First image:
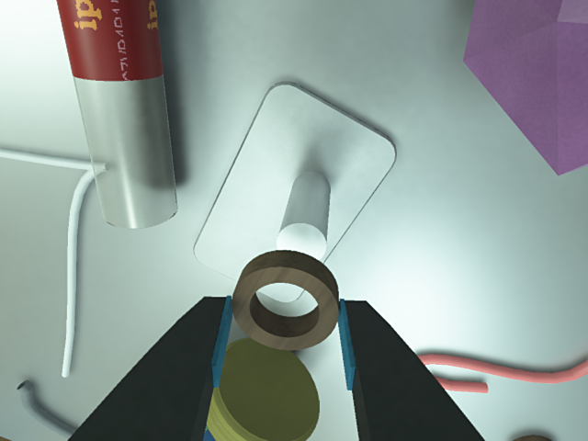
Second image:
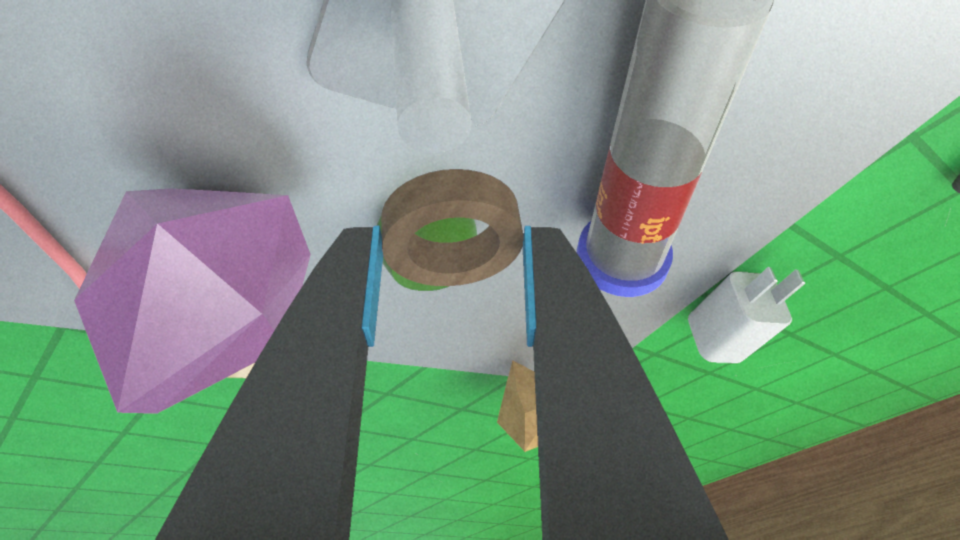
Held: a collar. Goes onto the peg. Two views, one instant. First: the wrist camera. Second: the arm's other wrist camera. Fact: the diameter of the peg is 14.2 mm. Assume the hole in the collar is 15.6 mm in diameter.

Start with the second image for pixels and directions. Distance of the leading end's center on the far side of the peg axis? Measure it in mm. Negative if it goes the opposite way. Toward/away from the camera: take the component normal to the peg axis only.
1
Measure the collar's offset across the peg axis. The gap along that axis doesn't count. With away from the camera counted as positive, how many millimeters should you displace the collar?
-1 mm
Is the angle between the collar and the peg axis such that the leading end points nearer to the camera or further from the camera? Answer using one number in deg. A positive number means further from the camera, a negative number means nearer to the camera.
0
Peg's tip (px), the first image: [301, 244]
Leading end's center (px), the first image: [288, 291]
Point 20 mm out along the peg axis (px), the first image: [293, 289]
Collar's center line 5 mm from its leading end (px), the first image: [285, 305]
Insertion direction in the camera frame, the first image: [0.11, -0.48, 0.87]
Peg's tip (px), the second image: [434, 126]
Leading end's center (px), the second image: [450, 215]
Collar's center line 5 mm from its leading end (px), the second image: [452, 238]
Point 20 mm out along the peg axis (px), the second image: [443, 206]
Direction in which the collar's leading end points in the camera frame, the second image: [-0.11, -0.82, 0.56]
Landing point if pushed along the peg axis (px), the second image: [440, 128]
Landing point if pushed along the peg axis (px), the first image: [297, 242]
